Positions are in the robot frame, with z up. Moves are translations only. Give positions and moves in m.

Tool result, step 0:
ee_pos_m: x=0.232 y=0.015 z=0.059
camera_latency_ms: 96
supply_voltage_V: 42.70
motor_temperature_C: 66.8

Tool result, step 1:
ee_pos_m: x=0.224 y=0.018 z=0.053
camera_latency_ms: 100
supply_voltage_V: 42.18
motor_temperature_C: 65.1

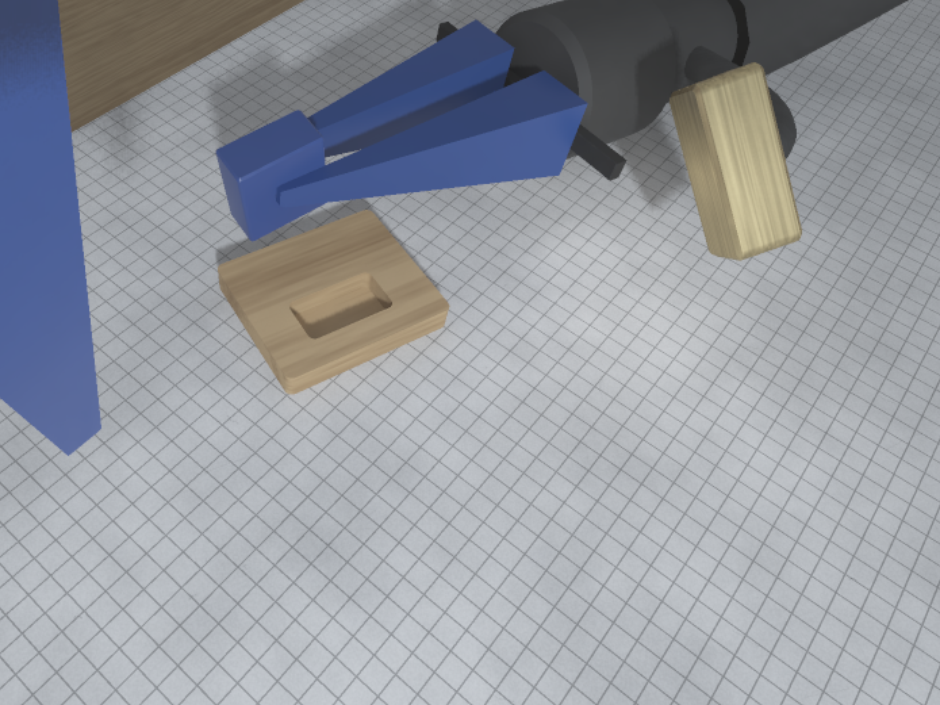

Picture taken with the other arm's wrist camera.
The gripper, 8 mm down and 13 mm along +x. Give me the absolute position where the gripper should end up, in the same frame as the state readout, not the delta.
x=0.237 y=0.018 z=0.045
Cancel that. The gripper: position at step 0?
x=0.232 y=0.015 z=0.059
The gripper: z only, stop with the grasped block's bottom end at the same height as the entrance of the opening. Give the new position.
x=0.224 y=0.018 z=0.030
